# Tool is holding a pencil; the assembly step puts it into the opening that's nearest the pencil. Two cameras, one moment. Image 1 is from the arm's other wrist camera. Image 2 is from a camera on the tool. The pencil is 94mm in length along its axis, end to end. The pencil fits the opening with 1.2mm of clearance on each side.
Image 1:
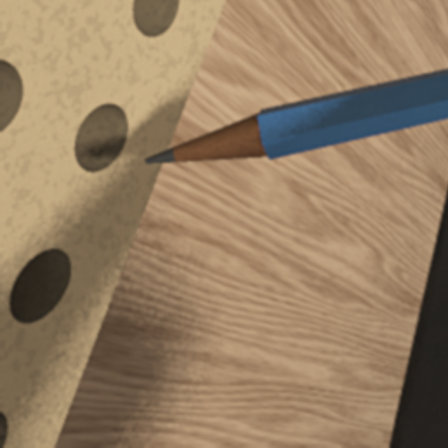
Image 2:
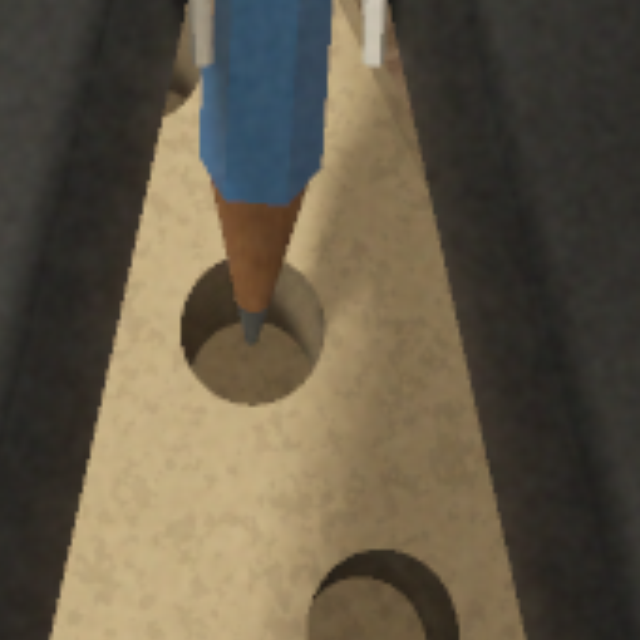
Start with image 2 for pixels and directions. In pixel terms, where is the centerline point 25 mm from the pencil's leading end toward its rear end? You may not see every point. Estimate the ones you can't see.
(265, 52)
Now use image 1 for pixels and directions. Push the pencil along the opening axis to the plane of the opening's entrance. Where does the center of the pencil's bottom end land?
(92, 148)
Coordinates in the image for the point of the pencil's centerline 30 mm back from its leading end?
(365, 111)
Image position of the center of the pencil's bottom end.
(145, 161)
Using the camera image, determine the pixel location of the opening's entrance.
(102, 137)
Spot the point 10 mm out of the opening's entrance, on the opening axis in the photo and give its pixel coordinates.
(163, 151)
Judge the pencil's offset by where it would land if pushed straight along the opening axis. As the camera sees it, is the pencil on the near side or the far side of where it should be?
the near side
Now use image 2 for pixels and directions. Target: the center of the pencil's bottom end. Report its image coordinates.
(251, 340)
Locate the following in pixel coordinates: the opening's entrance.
(252, 328)
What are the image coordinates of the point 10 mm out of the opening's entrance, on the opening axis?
(253, 304)
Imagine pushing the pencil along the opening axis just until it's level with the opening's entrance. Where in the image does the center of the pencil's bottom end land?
(250, 359)
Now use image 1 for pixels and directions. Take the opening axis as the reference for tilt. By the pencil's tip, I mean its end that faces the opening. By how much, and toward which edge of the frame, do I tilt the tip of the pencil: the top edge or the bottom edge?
27.0° toward the top edge
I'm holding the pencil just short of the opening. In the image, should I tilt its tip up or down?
Up
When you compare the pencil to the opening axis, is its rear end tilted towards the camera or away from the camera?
away
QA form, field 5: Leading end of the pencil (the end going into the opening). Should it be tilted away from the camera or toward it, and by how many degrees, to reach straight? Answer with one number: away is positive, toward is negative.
17.4°
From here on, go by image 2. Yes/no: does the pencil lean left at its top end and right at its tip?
no
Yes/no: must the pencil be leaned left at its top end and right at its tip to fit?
yes
